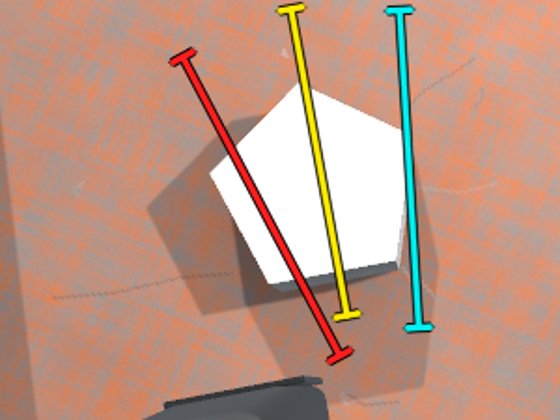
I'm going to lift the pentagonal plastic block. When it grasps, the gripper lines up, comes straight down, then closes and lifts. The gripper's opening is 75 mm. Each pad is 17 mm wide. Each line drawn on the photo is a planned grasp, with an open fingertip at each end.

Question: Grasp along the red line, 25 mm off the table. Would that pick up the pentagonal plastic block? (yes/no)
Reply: no
